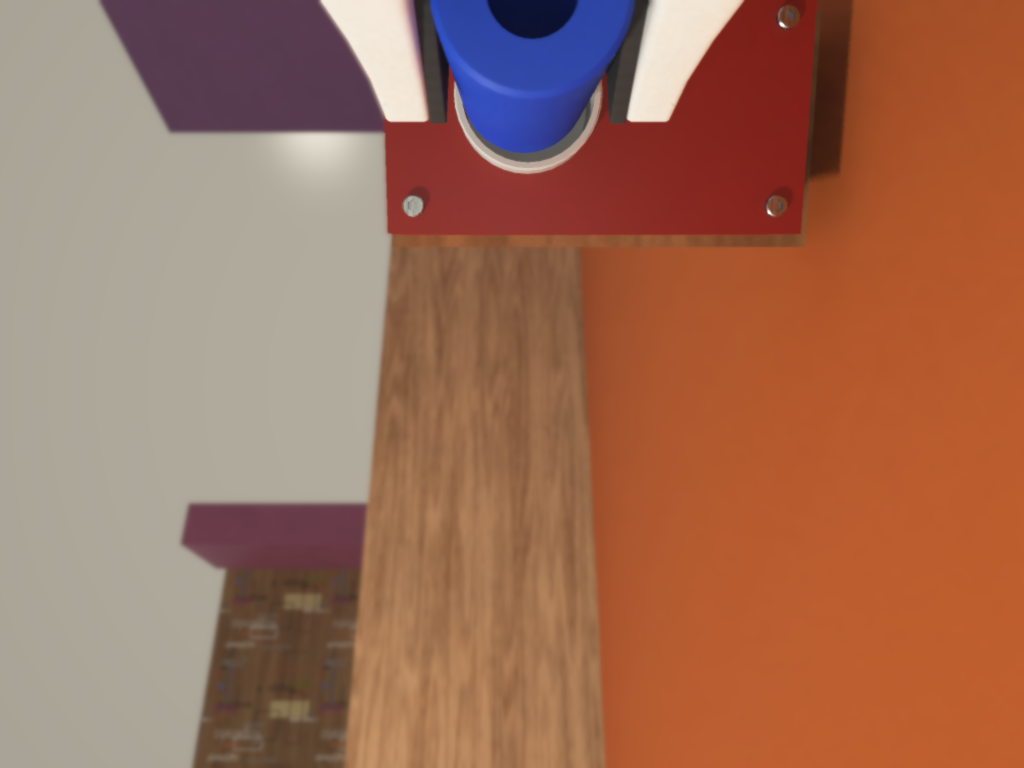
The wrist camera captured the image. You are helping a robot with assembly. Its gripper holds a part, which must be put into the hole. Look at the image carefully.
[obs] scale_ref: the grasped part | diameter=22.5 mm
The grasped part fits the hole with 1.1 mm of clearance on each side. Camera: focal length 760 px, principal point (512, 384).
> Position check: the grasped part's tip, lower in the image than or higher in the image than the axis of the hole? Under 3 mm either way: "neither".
neither
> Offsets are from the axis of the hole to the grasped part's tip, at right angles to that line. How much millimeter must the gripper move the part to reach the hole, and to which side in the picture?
1 mm to the right
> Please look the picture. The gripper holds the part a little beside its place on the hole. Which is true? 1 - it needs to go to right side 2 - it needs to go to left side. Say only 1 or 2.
1
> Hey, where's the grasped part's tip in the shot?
(524, 87)
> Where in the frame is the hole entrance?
(528, 93)
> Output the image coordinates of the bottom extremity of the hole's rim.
(528, 162)
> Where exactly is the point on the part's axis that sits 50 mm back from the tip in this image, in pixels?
(531, 1)
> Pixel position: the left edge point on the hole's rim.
(461, 93)
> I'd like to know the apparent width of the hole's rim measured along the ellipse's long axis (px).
140 px
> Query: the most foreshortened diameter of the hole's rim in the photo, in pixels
132 px
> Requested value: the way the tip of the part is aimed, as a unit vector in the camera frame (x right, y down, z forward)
[0.00, -0.19, 0.98]
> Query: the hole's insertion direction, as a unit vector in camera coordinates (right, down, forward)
[0.00, -0.19, 0.98]
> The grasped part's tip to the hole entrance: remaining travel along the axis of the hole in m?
Hard to tell from nearly end-on: about 0.000 to 0.012 m. A side view would help.
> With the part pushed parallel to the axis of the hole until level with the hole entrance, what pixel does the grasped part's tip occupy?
(523, 93)
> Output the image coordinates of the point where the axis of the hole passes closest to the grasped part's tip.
(528, 87)
